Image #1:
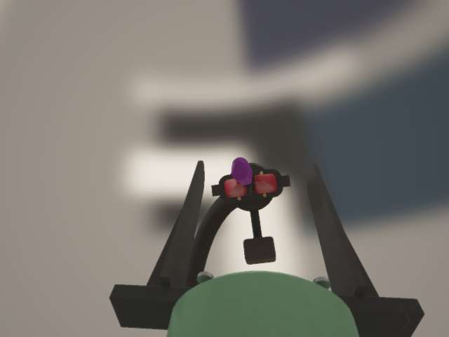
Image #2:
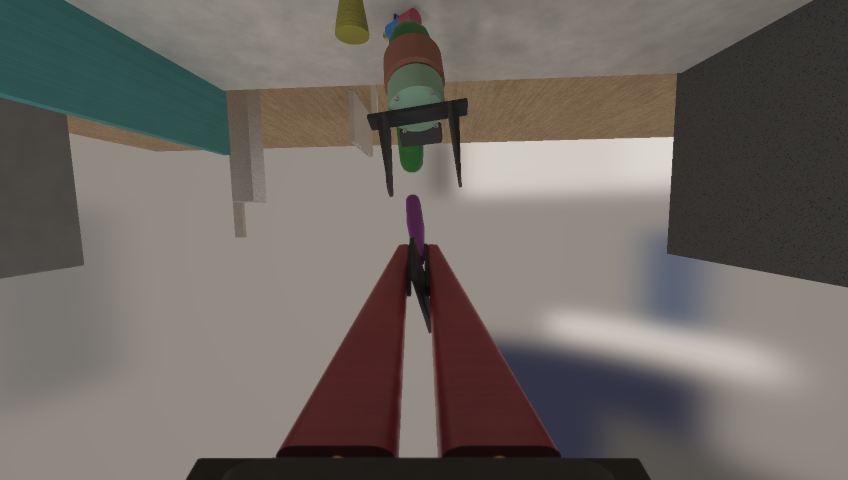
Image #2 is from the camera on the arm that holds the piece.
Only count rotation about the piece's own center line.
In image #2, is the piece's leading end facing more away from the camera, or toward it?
away
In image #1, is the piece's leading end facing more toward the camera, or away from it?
toward
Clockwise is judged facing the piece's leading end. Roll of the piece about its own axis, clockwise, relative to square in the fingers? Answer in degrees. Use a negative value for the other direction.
15
